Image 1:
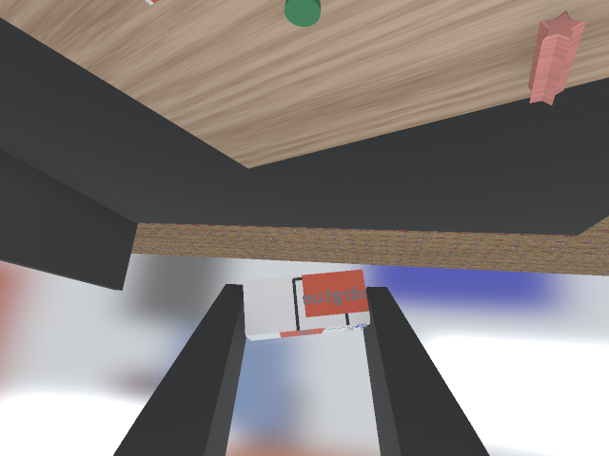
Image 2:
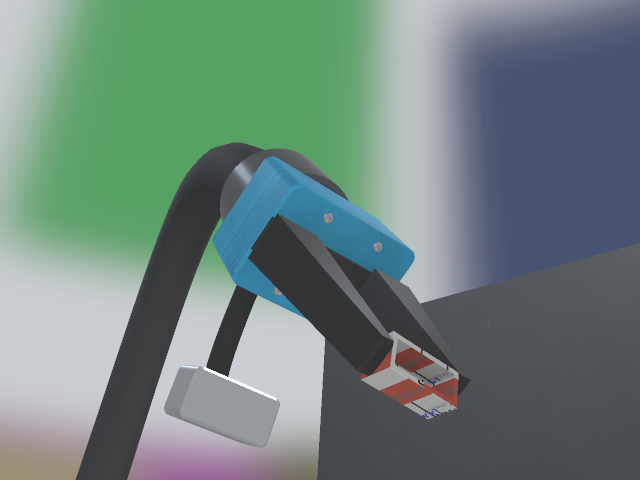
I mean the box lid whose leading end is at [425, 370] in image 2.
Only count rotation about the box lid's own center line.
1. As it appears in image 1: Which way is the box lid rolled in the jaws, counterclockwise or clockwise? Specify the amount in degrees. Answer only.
Counterclockwise, 7°
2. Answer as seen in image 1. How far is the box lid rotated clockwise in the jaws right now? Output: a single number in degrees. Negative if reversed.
-7
